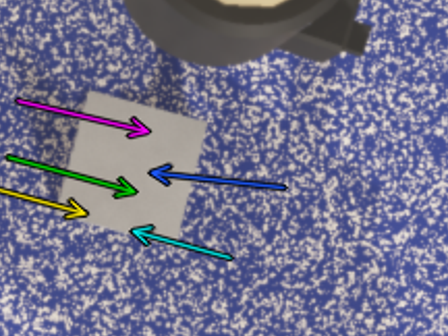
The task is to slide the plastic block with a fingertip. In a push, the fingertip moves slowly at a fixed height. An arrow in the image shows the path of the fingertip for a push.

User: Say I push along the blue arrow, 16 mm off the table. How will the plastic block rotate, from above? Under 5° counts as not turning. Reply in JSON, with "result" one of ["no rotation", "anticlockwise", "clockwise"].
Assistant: {"result": "no rotation"}

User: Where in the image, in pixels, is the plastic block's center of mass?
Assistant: (127, 170)

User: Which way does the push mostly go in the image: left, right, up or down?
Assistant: left

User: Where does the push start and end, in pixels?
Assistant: From (284, 187) to (152, 172)
